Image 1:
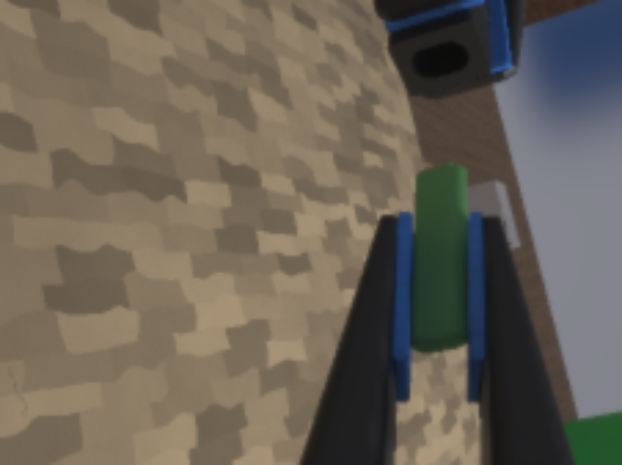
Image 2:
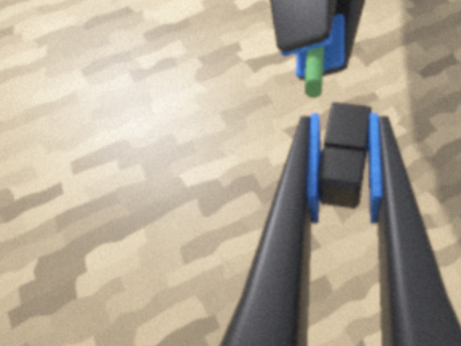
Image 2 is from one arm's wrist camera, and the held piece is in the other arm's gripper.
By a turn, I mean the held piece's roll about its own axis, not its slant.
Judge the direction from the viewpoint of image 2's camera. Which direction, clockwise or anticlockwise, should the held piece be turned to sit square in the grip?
anticlockwise
